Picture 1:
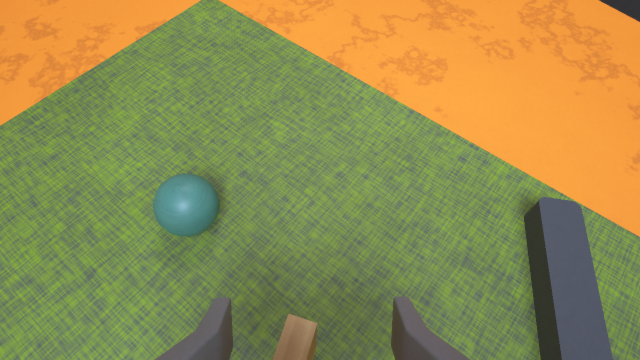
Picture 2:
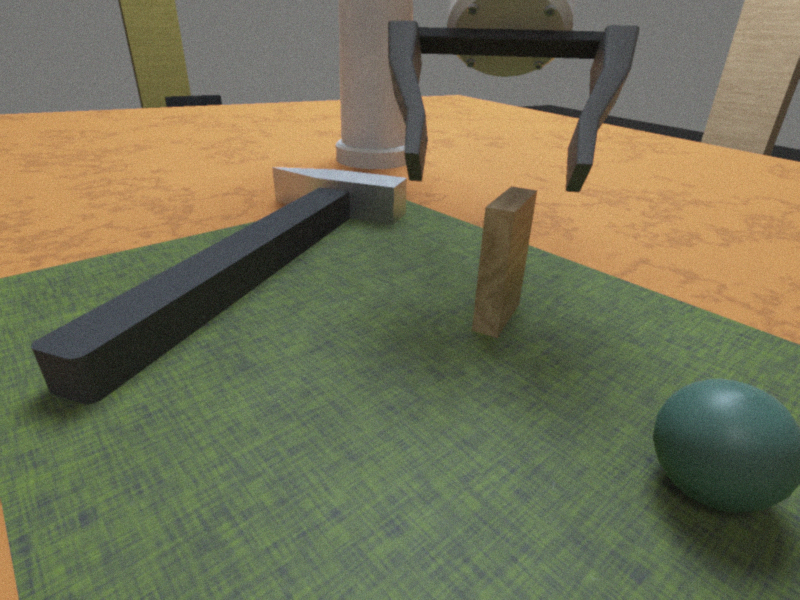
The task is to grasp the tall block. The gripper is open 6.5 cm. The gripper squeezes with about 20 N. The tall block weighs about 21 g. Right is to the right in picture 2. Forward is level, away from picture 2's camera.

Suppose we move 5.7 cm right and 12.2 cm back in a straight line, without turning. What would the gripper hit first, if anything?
Nothing
